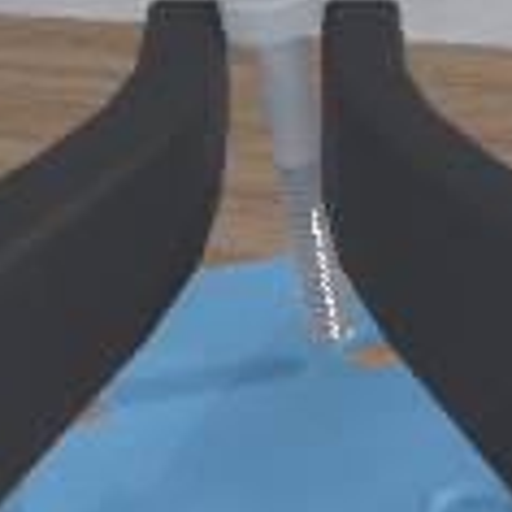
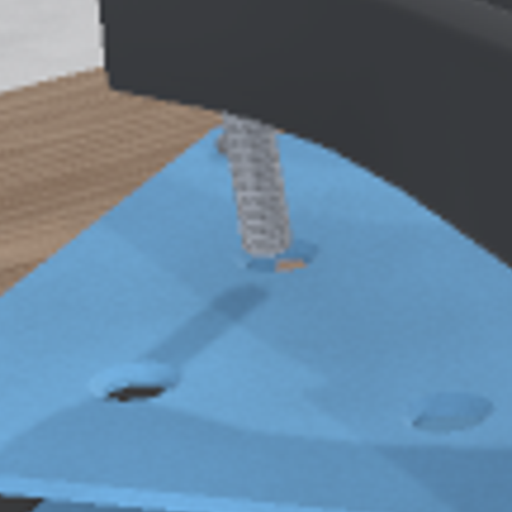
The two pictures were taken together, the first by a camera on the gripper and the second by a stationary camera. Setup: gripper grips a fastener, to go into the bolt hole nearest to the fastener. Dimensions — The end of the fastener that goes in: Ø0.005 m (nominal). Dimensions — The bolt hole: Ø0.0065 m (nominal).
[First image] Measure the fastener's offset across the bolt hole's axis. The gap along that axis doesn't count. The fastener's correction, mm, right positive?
4 mm

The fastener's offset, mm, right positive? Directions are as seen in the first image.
-4 mm

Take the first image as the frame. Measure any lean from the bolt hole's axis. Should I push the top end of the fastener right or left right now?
Right

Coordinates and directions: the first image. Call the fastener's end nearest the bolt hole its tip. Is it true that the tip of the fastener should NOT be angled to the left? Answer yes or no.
no

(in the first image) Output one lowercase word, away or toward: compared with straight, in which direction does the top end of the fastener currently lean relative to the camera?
toward

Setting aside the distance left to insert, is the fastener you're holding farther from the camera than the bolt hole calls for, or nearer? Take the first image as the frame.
Nearer
